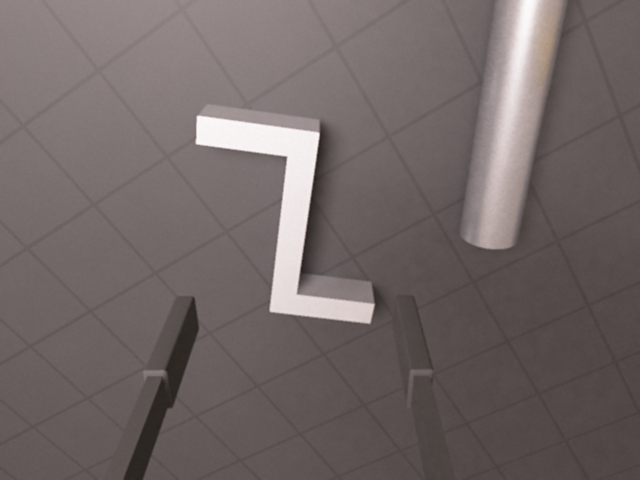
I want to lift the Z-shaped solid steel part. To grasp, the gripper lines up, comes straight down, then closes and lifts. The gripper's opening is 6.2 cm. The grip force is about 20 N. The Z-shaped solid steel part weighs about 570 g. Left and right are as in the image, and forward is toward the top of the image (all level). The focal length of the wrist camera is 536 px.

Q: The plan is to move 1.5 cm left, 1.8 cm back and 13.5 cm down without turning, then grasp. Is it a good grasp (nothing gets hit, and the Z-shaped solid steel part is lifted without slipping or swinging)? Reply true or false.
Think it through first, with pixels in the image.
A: Open fingertips: (224, 196) and (336, 195)
Their height above the table: 1.4 cm
Way in: clear.
The fingers overlap it by 1.1 cm from their tips.
Width at the pads: 1.4 cm
Once gripped, the pads press on it head-on.
Weight: about 570 g
Center of mass: (293, 220), 1.6 cm horizontally from the middle of where it's gripped
The pads can hold that.
Answer: true

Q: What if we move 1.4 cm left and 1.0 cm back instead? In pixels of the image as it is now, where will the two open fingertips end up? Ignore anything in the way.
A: (157, 337) and (347, 336)

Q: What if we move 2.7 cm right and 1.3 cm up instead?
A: (279, 339) and (490, 339)
